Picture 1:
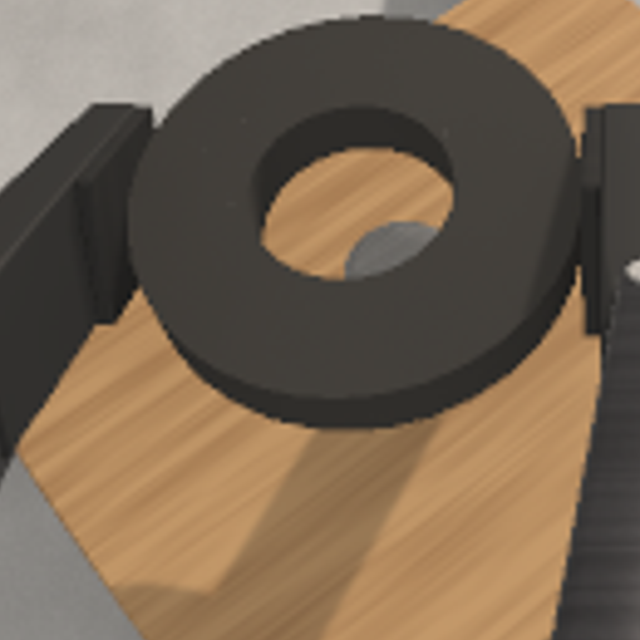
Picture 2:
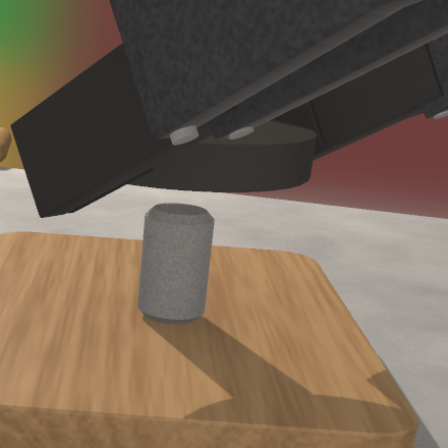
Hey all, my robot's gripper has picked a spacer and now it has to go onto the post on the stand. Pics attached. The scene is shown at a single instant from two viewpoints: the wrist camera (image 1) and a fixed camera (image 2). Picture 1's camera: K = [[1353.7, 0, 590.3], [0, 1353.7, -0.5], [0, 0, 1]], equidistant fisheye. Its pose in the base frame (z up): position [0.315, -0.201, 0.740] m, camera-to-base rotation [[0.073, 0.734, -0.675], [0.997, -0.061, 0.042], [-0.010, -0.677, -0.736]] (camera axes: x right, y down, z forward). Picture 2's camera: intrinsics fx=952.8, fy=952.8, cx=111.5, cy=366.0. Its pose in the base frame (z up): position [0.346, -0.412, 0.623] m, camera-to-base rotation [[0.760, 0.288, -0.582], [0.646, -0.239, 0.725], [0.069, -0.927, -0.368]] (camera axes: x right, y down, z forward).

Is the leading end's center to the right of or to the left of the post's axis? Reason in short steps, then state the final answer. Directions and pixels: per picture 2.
Leading end at [179, 165], post at [180, 208]
Gap along the axis ≈ 11.2 mm
Pushed straight on, it lands at [175, 211]
Its miss has a component of 5.0 px to the left
Scale that way ≈ 4.12 px/mm
Offset = 5.0 / 4.12 = 1.2 mm
Answer: left
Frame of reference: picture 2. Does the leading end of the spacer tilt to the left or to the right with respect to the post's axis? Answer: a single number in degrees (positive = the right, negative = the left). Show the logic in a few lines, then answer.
Leading end at [179, 165]
10 mm back along its center line: [183, 122]
If it were straight, that would be at [183, 122]
The difference has a component of 0.2 px to the left
At about 4.3 px/mm, that's 0.2 / 4.3 = 0.0 mm
Its upper end leans asin(0.0 / 10) = 0° that way
Answer: 0
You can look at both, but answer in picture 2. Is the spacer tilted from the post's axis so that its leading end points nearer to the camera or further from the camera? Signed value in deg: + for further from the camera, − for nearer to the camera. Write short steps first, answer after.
If it were straight, the spacer would be seen about 81° from end-on
It's seen about 80° from end-on
Its upper end leans 81 - 80 = 1° nearer to the camera, so its leading end points further from the camera
Answer: 1
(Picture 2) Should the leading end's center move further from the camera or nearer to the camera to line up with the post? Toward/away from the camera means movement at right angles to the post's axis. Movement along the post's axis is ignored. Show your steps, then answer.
Picture 2: leading end at [179, 165], post at [180, 208]
Picture 1: leading end at [361, 229], post at [400, 262]
Let g be the gap along the axis, d the offset away from picture 2's camera, and s the offset to the right in picture 2
s ≈ -1.2 mm
In picture 2 it looks 10.1 mm out along the axis: 0.98 g + 0.21 d = 10.1
In picture 1 it looks -4.1 mm across the axis (right is positive): 0.92 d + 0.4 s = -4.1
Solving: g = 11.1 mm, d = -3.9 mm
Answer: further
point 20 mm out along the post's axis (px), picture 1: [381, 183]
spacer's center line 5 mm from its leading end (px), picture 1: [356, 209]
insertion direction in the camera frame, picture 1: [0.01, 0.68, 0.74]
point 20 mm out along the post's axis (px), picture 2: [188, 125]
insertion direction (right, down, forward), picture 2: [-0.07, 0.93, 0.37]
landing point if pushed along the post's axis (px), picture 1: [373, 271]
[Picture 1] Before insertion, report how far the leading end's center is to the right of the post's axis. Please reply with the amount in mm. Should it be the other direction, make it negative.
-4.1
